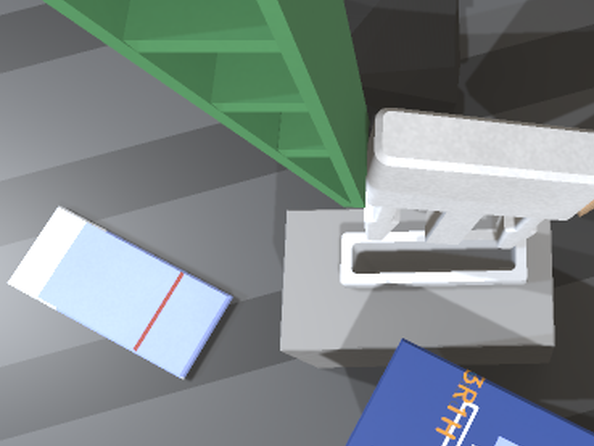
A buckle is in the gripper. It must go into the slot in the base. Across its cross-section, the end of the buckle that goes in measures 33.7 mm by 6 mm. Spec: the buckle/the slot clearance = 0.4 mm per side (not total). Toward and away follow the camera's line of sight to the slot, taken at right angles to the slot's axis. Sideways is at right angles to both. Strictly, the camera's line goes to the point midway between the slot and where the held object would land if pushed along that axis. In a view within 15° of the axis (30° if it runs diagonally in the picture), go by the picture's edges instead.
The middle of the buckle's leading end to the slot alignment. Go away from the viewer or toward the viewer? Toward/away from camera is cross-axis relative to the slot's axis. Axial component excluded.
toward

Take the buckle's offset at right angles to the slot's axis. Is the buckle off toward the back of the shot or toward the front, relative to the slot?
Toward the back

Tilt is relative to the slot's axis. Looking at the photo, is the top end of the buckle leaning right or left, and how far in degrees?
Right, 16°

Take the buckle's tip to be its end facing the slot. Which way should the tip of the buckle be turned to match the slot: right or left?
Right

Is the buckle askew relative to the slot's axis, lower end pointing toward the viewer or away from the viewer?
away

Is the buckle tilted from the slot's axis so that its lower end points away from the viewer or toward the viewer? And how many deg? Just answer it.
away, 7°

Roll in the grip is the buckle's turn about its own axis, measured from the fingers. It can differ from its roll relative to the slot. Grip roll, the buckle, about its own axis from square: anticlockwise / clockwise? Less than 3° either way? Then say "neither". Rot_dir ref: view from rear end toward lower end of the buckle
neither

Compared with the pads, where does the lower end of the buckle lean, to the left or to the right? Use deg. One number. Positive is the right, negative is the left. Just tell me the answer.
-15
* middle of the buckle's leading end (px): (441, 230)
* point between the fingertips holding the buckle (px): (492, 162)
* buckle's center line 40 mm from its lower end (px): (494, 157)
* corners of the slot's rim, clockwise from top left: (352, 242), (515, 239), (516, 270), (351, 273)
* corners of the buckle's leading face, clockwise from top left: (366, 211), (511, 221), (512, 249), (365, 239)
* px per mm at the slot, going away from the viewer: 4.6
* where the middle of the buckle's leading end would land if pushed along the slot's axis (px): (443, 237)
